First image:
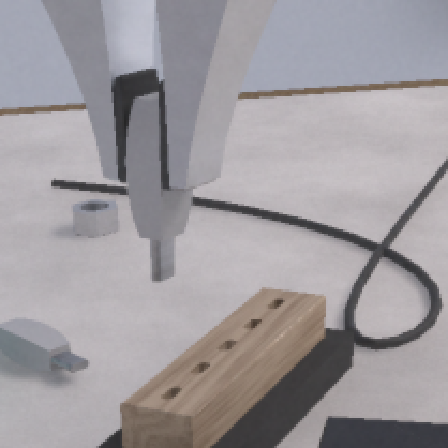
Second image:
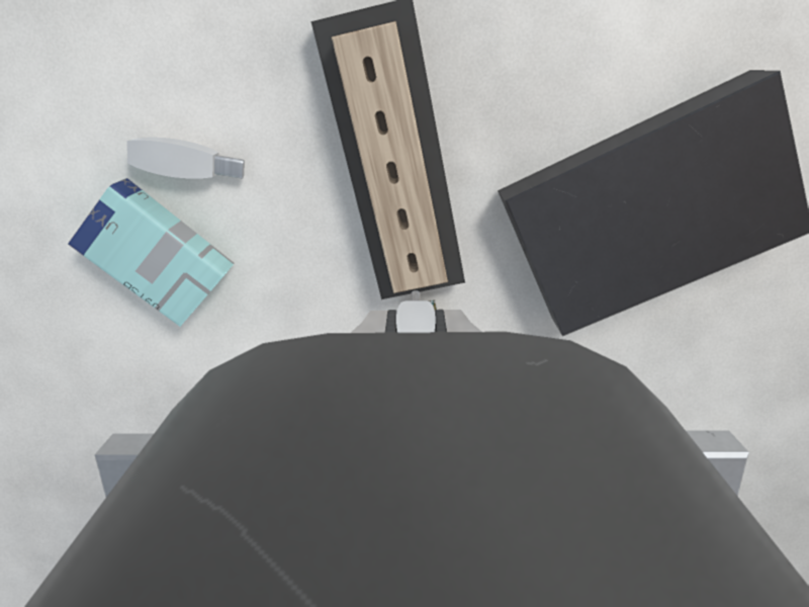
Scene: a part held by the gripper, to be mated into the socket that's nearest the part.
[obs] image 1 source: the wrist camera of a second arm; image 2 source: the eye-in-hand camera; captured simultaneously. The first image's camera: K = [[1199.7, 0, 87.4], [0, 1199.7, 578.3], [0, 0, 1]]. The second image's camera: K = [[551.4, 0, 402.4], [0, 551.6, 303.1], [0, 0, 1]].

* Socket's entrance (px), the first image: [171, 393]
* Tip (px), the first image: [163, 277]
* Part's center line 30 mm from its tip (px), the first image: [158, 128]
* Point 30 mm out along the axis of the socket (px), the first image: [166, 262]
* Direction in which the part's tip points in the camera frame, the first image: [0.06, 0.85, 0.52]
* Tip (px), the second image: [415, 301]
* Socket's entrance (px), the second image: [412, 262]
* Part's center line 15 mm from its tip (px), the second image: [415, 323]
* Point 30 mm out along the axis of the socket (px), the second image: [414, 299]
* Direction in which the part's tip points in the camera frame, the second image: [0.02, -0.36, 0.93]
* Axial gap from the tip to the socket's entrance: 27.3 mm
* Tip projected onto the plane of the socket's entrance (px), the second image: [413, 267]
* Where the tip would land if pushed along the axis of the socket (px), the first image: [167, 396]
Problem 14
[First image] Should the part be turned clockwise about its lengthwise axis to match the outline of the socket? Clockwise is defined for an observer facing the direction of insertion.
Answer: No
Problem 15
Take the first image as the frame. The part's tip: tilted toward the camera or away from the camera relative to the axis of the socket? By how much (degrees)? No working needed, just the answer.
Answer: Toward, 2.0 degrees
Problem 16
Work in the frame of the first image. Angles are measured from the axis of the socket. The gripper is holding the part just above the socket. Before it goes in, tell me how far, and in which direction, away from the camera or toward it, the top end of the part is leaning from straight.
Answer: 2.0 degrees, away from the camera
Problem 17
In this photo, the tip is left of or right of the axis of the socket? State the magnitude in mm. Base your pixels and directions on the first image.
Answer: Left, 0.8 mm
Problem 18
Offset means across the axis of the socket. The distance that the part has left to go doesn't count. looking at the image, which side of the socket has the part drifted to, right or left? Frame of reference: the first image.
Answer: left
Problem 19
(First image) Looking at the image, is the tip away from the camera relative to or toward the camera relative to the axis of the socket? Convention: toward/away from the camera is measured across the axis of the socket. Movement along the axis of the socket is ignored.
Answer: Toward
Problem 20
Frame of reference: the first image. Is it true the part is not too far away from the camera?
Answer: Yes
